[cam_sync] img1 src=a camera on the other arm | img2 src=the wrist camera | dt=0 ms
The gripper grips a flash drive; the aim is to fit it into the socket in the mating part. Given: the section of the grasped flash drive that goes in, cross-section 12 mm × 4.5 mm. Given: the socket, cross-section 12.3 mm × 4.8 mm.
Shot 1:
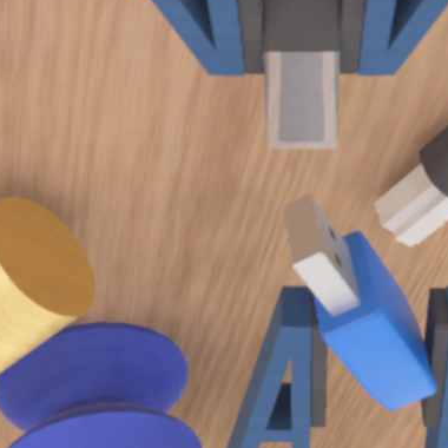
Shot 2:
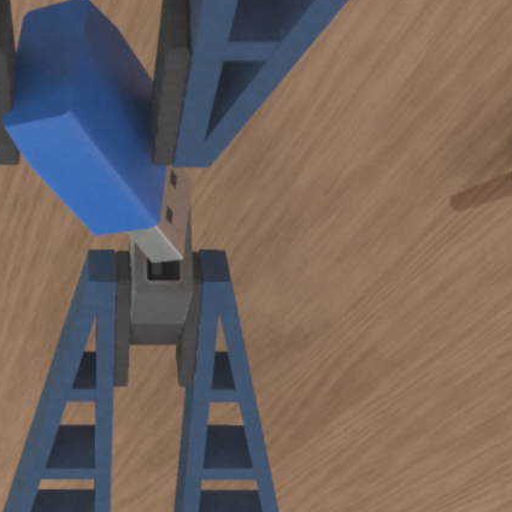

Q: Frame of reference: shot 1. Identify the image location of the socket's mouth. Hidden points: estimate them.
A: (301, 113)
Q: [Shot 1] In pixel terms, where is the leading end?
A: (301, 228)
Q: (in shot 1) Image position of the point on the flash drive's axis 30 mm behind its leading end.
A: (392, 348)
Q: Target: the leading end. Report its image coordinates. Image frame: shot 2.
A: (172, 221)
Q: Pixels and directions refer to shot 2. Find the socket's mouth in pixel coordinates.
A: (162, 242)
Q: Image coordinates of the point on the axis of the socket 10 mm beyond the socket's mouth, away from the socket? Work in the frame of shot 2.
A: (168, 212)
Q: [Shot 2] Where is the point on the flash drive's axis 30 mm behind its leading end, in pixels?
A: (64, 84)
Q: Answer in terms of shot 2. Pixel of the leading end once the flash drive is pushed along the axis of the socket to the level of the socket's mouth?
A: (163, 267)
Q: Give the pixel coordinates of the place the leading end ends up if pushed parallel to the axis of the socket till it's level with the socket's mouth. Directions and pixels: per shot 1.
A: (301, 131)
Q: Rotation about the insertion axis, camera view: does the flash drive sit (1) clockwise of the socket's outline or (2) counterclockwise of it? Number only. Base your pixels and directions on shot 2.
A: 1
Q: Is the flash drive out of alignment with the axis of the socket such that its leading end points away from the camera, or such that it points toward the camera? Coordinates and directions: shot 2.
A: toward
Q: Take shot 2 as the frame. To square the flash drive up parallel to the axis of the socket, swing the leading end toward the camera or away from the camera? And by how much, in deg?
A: away, 2 deg
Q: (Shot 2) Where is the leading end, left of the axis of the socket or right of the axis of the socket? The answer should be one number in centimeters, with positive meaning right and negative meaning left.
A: +0.08
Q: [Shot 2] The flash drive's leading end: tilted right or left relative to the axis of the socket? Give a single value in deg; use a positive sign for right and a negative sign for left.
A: +28
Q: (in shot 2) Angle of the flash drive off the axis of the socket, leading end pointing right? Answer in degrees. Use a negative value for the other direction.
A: +28
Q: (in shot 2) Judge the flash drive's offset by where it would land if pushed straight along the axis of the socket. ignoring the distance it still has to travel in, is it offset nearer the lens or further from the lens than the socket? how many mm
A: nearer the lens, 3.9 mm
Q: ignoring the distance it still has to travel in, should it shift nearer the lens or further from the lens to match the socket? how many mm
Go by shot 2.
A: further from the lens, 3.9 mm
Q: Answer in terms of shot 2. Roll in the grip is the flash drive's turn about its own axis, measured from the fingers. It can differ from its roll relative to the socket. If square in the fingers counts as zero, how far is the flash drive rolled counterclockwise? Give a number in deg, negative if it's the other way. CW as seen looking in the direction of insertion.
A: -8
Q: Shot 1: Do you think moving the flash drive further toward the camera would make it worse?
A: Yes
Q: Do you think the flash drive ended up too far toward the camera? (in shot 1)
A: Yes
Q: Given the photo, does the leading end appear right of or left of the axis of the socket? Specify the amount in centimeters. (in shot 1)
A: left, 0.01 cm
